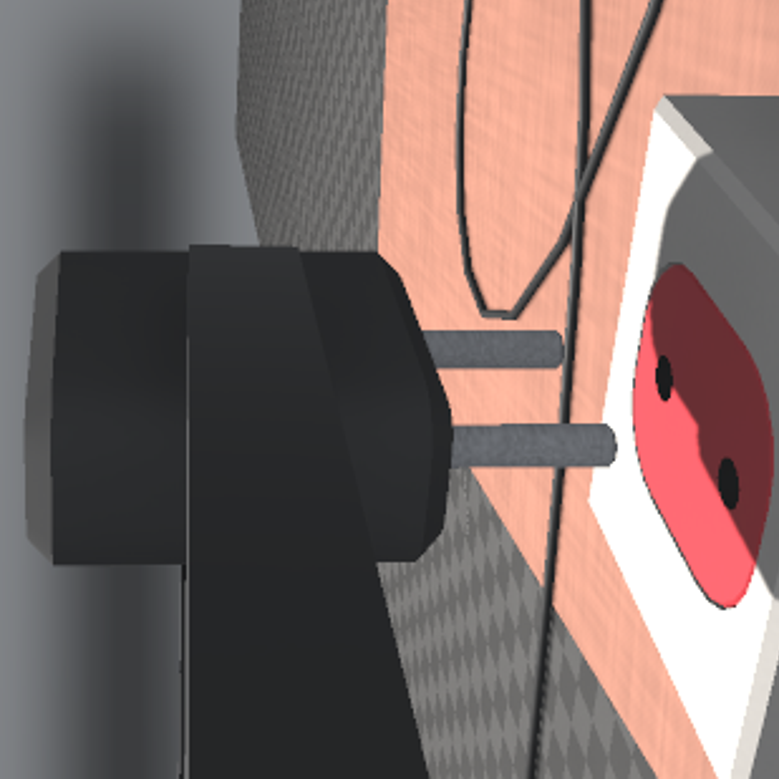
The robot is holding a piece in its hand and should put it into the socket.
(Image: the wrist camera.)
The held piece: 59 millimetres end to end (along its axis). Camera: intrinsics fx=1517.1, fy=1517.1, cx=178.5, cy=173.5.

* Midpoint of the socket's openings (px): (694, 428)
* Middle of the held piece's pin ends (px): (584, 394)
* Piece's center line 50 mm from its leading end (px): (114, 397)
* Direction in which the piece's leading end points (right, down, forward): [1.00, 0.00, 0.05]
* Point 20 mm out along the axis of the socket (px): (504, 429)
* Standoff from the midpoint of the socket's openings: 10.2 mm
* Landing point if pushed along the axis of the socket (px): (679, 394)
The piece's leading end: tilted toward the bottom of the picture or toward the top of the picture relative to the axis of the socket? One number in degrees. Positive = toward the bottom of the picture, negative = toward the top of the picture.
0
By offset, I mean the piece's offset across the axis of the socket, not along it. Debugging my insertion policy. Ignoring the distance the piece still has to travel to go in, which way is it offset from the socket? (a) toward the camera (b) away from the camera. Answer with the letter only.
b
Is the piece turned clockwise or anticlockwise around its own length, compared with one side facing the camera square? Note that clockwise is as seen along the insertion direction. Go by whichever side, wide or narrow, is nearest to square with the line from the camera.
Clockwise
